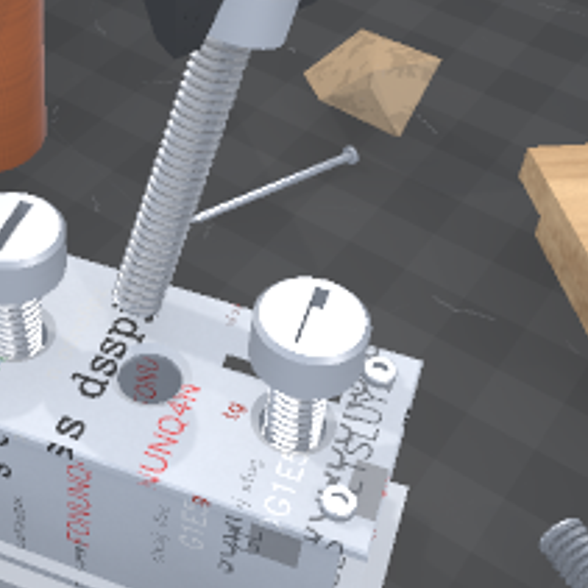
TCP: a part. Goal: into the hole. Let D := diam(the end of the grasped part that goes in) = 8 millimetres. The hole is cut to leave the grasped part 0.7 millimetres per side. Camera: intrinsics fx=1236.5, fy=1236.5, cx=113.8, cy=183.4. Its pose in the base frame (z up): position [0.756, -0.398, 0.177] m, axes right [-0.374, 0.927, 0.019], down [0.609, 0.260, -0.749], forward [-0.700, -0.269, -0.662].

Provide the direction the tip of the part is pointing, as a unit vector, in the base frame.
[0.29, -0.15, -0.95]
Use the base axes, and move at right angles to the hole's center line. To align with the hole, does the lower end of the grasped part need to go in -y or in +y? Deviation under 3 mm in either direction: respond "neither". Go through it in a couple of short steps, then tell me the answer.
Move right ≈ 2.6 mm, along [-0.32, 0.95, 0.00]
Move away from the camera ≈ -12.6 mm, along [-0.95, -0.32, 0.00]
y: 2.6 × 0.95 + -12.6 × -0.32 = 6.5 mm
So: +y
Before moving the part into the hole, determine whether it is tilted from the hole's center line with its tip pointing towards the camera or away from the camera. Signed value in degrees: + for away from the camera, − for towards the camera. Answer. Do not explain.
-14
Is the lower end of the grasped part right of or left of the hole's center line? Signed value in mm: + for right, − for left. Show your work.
Tip at x=135, y=301, hole at x=150, y=374
Gap along the axis ≈ 1.5 mm
Pushed straight in, it lands at x=135, y=308
Its miss has a component of 17.9 px left
Scale that way ≈ 6.76 px/mm
Offset = 17.9 / 6.76 = 2.6 mm
So: -2.6
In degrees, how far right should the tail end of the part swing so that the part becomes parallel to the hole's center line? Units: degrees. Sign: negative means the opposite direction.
-14
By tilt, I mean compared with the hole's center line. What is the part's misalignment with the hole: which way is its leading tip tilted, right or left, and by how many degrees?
Left, 14 degrees
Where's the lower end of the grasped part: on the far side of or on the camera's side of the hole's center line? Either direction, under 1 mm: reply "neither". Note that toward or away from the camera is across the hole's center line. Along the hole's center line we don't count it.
Far side
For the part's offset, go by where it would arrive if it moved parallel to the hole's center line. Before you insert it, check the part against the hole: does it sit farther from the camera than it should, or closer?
Farther
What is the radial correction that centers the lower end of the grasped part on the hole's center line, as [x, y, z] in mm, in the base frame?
[11.1, 6.6, 0.0]
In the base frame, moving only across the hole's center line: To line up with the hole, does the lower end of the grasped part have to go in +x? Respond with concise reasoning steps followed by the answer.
Move right ≈ 2.6 mm, along [-0.32, 0.95, 0.00]
Move away from the camera ≈ -12.6 mm, along [-0.95, -0.32, 0.00]
x: 2.6 × -0.32 + -12.6 × -0.95 = 11.1 mm
So: Yes
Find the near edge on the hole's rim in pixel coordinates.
x=149, y=400
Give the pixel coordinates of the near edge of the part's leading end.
x=136, y=316
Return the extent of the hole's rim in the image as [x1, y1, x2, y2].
[117, 349, 182, 400]
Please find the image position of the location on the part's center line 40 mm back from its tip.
x=215, y=66
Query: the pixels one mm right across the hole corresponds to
6.9
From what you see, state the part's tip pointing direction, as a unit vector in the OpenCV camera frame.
[-0.26, 0.85, 0.46]
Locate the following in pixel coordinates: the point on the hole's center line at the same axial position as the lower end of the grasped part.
x=150, y=367
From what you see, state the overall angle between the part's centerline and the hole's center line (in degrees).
19°
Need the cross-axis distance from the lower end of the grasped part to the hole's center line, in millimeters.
12.9 mm
